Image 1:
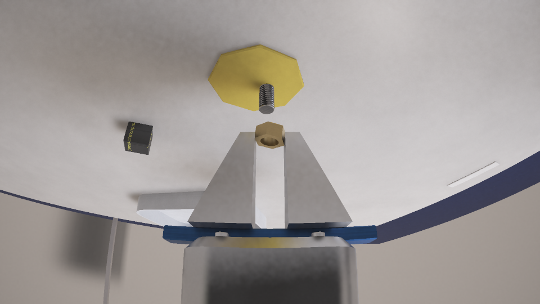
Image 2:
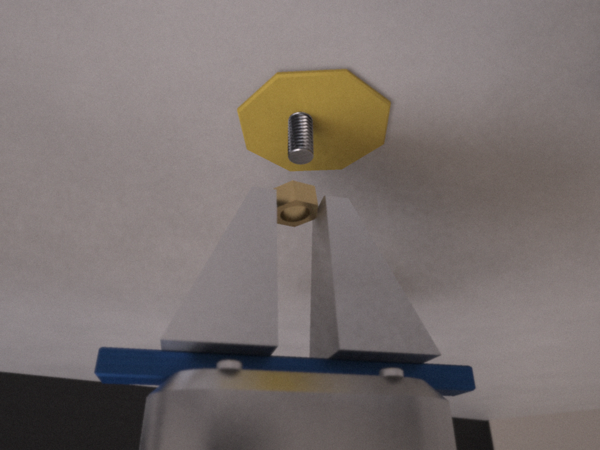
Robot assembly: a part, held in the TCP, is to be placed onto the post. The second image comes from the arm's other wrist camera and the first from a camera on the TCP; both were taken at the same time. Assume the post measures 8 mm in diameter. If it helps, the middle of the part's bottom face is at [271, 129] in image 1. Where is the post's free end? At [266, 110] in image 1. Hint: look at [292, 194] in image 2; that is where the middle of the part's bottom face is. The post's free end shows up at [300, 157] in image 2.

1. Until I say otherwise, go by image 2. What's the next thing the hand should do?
Tilt the part's tail end 7 degrees to the left, pivoting on its leading end. Move the part 3 mm to the right and 1 mm nearer to the camera. Then guide it straight on.
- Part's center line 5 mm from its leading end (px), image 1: [269, 138]
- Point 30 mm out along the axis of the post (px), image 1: [266, 163]
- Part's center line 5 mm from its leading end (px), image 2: [294, 208]
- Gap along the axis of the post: 13 mm
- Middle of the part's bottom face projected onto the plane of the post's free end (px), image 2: [292, 159]
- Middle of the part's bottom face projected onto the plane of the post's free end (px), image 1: [271, 108]
